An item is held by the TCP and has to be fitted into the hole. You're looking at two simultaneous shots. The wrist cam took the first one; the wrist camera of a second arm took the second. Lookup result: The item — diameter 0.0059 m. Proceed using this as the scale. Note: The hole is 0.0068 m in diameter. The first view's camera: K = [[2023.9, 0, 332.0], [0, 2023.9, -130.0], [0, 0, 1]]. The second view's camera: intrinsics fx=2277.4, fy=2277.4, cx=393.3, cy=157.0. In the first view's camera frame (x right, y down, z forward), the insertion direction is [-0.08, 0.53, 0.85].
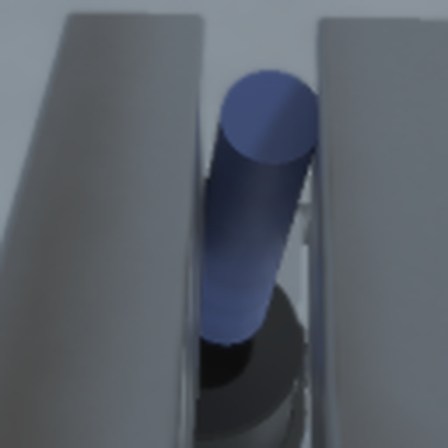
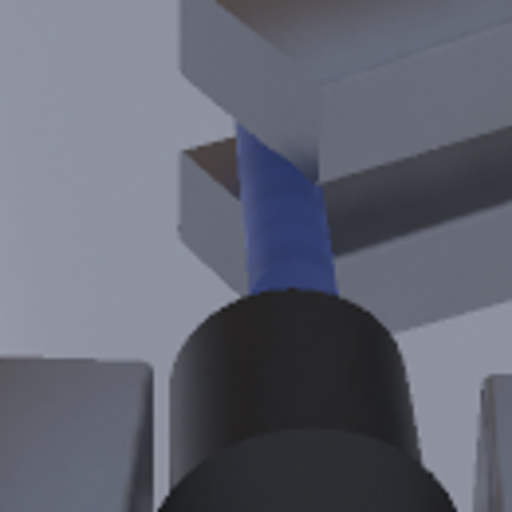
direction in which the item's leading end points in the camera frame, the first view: [-0.13, 0.52, 0.84]
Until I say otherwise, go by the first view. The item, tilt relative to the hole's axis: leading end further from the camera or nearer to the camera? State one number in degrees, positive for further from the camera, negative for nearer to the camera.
0
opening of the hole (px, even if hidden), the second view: (288, 386)
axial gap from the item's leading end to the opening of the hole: 11 mm
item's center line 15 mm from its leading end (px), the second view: (282, 201)
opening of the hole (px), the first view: (206, 342)
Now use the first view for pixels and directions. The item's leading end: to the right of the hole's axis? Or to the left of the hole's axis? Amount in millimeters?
1 mm right
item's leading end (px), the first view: (225, 303)
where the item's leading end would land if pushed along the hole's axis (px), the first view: (219, 356)
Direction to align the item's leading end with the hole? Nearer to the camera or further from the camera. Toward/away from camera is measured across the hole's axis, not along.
further
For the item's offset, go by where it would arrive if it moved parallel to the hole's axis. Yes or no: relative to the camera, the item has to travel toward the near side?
No
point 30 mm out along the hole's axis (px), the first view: (219, 184)
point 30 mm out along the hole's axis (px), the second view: (266, 156)
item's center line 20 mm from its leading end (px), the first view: (253, 191)
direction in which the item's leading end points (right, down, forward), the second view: [0.10, 0.42, -0.90]
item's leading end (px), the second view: (294, 302)
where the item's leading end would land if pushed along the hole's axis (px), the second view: (304, 400)
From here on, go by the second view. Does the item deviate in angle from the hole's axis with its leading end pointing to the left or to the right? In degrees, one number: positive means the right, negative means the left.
0
